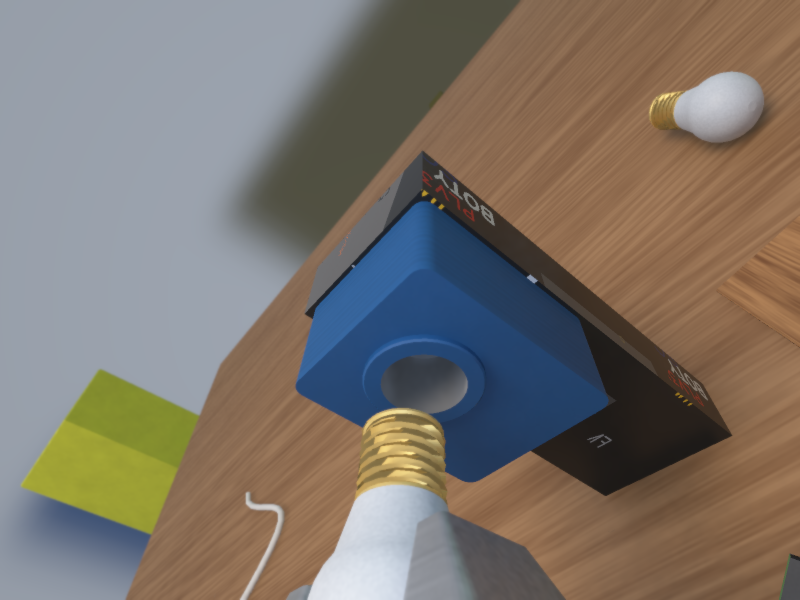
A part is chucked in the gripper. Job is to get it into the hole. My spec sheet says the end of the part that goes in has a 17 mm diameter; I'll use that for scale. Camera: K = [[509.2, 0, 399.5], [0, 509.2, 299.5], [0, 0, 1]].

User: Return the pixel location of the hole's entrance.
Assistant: (424, 385)
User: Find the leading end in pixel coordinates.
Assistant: (403, 432)
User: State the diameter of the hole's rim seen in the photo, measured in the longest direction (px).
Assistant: 87
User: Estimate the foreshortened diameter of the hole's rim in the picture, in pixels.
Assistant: 59
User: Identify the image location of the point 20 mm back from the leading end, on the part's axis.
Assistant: (399, 528)
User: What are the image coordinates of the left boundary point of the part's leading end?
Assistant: (365, 431)
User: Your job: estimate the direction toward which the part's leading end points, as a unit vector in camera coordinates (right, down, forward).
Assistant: [0.04, -0.62, 0.78]
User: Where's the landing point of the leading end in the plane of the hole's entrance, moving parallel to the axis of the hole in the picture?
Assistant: (404, 404)
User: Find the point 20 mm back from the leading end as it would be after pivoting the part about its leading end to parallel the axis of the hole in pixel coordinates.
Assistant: (399, 528)
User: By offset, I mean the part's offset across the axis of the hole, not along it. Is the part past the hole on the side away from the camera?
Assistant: Yes
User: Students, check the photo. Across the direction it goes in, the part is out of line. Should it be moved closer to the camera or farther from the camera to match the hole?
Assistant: Closer
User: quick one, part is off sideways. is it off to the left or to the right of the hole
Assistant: to the left
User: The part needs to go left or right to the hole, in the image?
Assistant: Right
